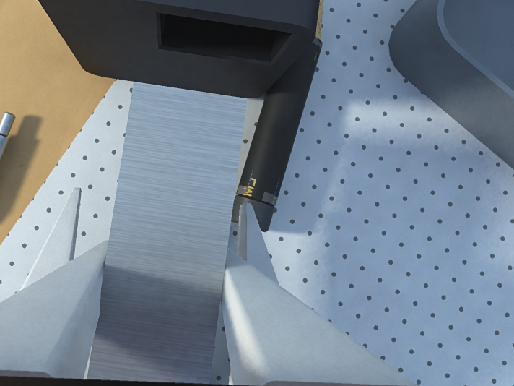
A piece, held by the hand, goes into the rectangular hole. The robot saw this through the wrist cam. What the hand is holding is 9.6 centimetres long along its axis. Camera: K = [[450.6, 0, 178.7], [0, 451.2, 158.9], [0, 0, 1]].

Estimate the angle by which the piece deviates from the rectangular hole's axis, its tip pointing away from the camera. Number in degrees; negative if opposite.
0
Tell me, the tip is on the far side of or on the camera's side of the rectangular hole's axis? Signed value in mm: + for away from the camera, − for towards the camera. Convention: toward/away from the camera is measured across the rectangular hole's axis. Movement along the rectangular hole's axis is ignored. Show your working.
Tip at x=188, y=99, rectangular hole at x=220, y=42
Gap along the axis ≈ 18.8 mm
Pushed straight in, it lands at x=196, y=43
Its miss has a component of 4.9 px away from the camera
Scale that way ≈ 1.08 px/mm
Offset = 4.9 / 1.08 = 4.5 mm
So: 4.5
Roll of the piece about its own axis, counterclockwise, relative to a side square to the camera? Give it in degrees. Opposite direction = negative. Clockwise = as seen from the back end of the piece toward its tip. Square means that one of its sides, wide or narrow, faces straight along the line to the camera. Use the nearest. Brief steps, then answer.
Across its tip, its midline runs from x=136, y=91 to x=240, y=107
Square to the camera, that would run from x=136, y=91 to x=240, y=106
So it's rolled about 1° clockwise
So: -1
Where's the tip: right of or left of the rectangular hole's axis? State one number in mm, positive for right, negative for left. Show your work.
Tip at x=188, y=99, rectangular hole at x=220, y=42
Gap along the axis ≈ 18.8 mm
Pushed straight in, it lands at x=196, y=43
Its miss has a component of 23.3 px left
Scale that way ≈ 3.07 px/mm
Offset = 23.3 / 3.07 = 7.6 mm
So: -7.6
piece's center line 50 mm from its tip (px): x=166, y=252
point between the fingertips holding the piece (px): x=164, y=254
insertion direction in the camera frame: [0.14, -0.99, 0.09]
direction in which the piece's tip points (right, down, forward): [0.14, -0.99, 0.09]
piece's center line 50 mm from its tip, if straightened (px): x=166, y=252
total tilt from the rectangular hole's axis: 0°
